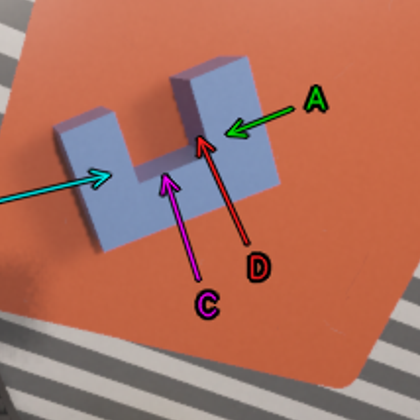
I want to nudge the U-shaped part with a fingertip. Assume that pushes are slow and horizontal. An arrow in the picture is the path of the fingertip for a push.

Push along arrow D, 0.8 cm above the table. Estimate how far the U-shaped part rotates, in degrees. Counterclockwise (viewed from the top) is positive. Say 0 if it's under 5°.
32
